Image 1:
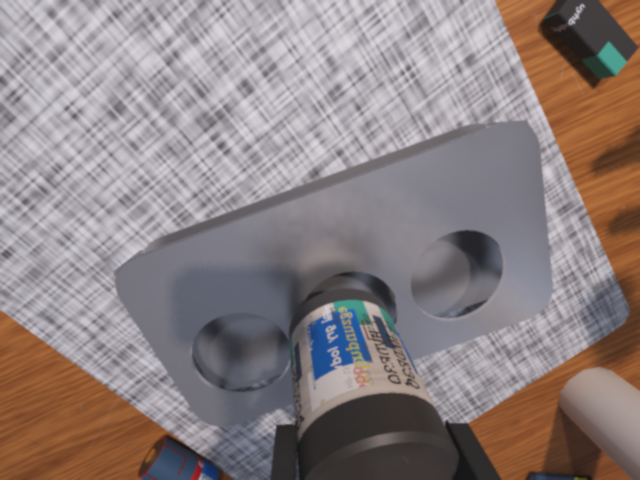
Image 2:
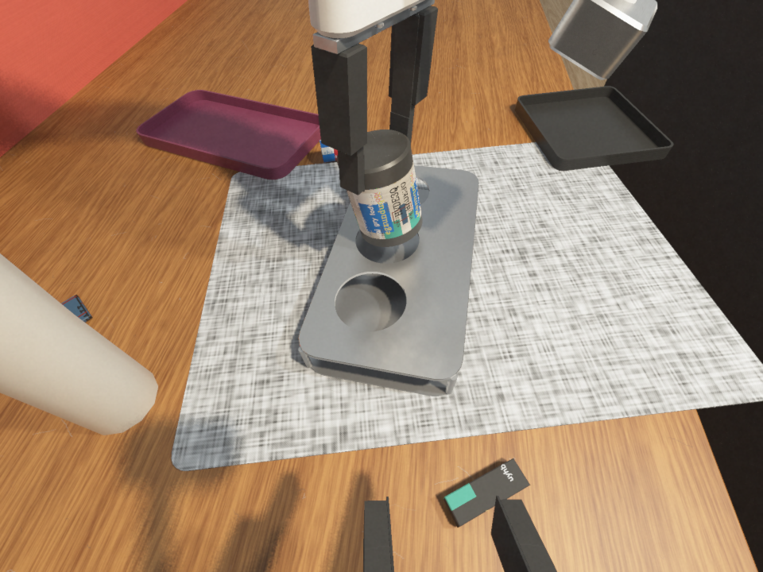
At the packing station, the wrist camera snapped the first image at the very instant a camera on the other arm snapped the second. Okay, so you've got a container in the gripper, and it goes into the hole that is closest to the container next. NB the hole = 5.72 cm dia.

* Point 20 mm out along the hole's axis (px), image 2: [386, 222]
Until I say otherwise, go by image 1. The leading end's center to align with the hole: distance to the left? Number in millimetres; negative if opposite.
-7.6
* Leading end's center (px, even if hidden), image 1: [339, 327]
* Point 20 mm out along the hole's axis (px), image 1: [357, 338]
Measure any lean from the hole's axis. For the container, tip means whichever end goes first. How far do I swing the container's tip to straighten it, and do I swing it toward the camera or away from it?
9.9°, away from the camera
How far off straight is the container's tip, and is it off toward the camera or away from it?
9.9°, toward the camera
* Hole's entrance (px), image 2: [387, 238]
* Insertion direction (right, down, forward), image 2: [0.04, 0.59, 0.81]
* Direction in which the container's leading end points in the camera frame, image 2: [0.20, 0.62, 0.76]
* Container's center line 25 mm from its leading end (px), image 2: [386, 203]
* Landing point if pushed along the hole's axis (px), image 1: [336, 317]
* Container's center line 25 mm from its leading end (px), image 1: [349, 364]
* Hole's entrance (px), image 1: [349, 317]
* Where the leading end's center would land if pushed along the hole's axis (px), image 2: [391, 233]
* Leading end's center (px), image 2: [391, 226]
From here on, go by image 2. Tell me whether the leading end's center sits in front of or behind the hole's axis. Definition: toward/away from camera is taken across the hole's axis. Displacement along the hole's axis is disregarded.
Behind
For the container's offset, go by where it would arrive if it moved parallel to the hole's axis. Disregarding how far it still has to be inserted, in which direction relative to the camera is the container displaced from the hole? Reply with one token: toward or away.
away
